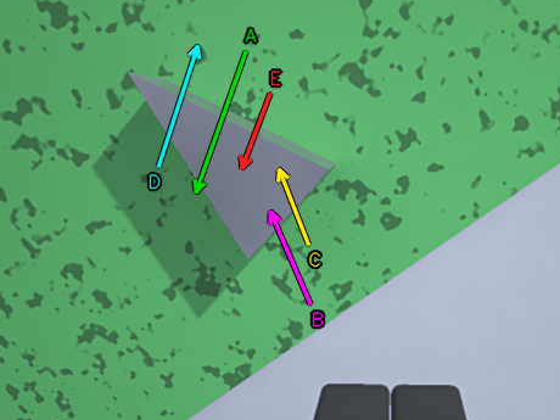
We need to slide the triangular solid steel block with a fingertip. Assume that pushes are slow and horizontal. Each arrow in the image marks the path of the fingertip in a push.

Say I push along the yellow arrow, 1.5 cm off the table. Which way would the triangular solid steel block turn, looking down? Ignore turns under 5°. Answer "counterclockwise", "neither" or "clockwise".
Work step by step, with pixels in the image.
The push goes from (308, 243) to (279, 169).
In the image, it goes mostly up.
The center of mass is at (247, 167).
The push's line passes right of the center of mass.
Pushing up, right of the center of mass, turns it counterclockwise.
Answer: counterclockwise
